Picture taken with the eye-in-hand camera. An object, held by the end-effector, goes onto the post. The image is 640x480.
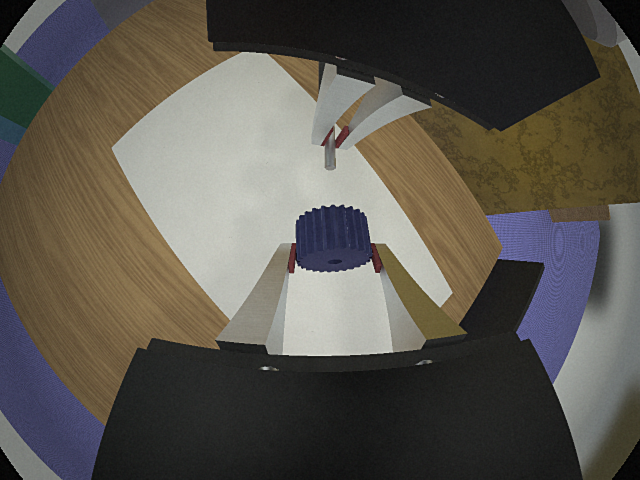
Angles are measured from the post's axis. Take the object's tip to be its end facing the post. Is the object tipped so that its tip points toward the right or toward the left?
Its tip points toward the left.
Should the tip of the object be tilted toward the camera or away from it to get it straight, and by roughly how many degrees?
Toward the camera, 14°
